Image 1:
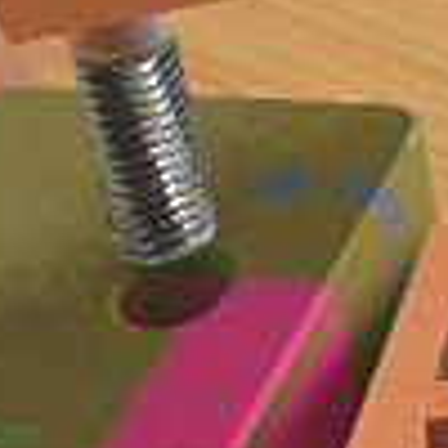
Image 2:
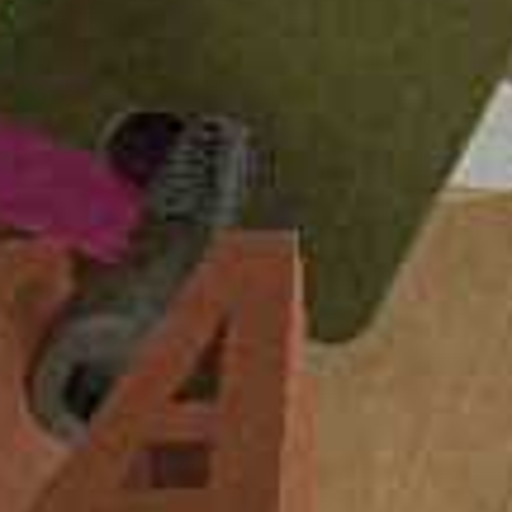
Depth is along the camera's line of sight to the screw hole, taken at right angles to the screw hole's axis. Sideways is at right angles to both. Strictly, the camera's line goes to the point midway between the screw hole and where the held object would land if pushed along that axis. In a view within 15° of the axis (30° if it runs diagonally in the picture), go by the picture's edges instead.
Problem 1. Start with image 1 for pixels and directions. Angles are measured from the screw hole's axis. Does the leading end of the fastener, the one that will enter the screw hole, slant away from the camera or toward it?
toward
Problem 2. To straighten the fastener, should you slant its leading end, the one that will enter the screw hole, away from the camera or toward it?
away
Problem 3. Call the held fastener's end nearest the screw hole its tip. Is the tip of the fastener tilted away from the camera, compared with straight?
No
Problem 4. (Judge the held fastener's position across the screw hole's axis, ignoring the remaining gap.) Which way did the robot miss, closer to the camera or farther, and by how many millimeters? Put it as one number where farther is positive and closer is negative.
+3.8 mm
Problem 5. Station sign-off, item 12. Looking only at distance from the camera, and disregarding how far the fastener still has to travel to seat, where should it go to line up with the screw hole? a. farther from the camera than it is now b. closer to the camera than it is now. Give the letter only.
b
